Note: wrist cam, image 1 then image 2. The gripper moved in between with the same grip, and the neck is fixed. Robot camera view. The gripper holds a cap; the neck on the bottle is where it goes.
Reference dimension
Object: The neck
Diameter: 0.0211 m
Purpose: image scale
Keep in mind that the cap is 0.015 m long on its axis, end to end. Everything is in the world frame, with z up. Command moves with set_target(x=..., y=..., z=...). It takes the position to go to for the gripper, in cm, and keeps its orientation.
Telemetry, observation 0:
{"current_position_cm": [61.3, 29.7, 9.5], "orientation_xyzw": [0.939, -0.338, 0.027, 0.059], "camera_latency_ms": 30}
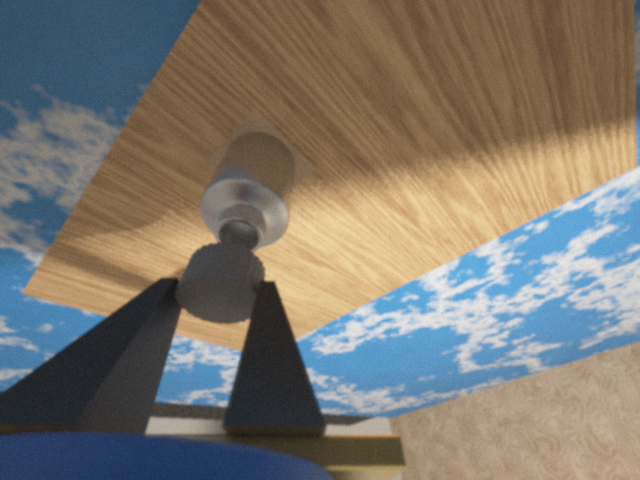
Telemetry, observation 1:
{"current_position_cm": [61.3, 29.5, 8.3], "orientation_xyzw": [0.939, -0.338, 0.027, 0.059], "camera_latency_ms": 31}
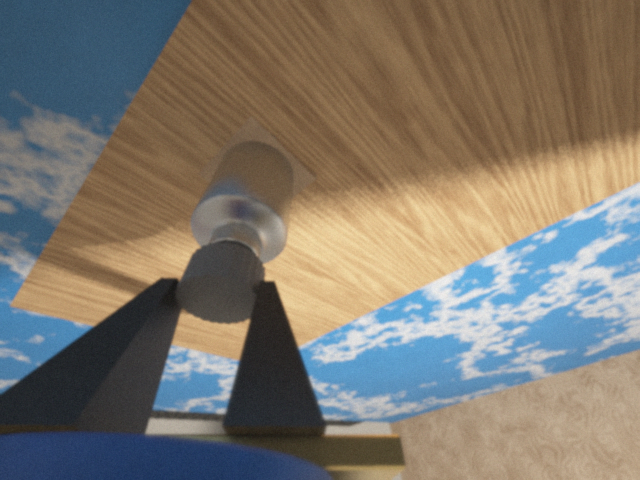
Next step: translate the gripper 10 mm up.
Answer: set_target(x=61.3, y=29.5, z=9.3)
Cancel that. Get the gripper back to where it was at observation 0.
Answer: set_target(x=61.3, y=29.7, z=9.5)
